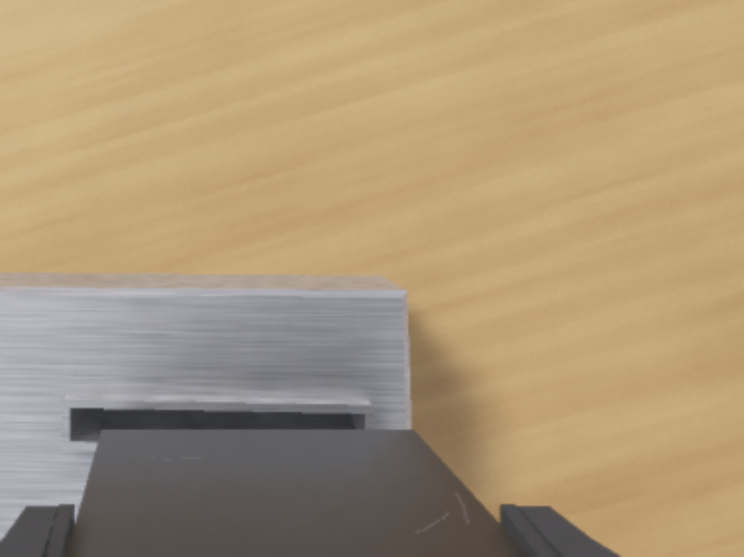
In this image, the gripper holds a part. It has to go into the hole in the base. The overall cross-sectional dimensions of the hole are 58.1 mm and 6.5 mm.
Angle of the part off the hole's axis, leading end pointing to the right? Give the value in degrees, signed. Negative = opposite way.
-4
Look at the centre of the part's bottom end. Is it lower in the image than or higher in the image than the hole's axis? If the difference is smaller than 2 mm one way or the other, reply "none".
none
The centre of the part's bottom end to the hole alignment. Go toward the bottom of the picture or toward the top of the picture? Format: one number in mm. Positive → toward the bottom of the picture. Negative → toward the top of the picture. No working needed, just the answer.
-0.4
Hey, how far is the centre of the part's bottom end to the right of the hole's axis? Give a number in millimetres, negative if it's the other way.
8.1
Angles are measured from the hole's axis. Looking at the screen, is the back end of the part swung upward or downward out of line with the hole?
downward
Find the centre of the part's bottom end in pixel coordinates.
[257, 445]
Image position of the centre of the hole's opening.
[215, 427]
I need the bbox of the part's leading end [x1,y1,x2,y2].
[101, 429, 414, 462]
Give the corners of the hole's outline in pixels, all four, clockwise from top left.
[69, 407], [365, 413], [365, 448], [69, 441]
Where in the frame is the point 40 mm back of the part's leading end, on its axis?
[284, 535]
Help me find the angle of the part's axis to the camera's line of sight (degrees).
17°
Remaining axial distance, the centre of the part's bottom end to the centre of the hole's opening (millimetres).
Unclear from nearly end-on: probably 5 to 25 mm. A side view would help.
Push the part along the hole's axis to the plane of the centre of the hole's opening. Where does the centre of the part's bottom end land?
[256, 430]
